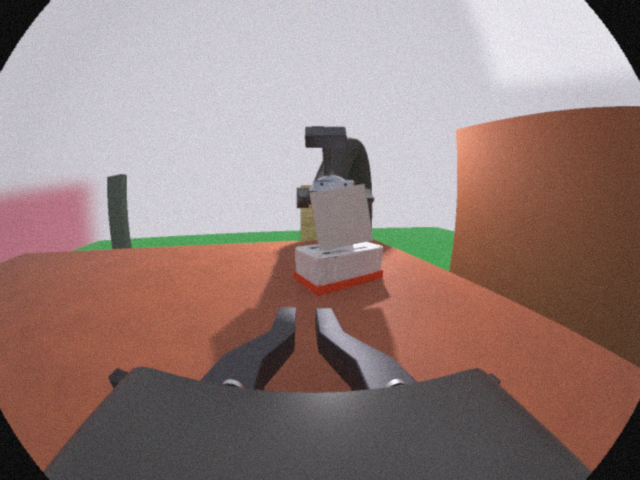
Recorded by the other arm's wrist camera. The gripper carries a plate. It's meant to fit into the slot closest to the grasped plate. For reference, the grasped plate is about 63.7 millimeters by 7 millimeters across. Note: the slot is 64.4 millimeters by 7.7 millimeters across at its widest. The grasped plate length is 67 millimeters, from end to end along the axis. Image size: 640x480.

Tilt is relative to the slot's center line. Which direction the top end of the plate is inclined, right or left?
It is inclined to the left.
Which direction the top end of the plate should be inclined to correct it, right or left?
It should be inclined to the right.
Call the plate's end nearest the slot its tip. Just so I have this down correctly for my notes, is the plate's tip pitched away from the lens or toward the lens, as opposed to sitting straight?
Toward
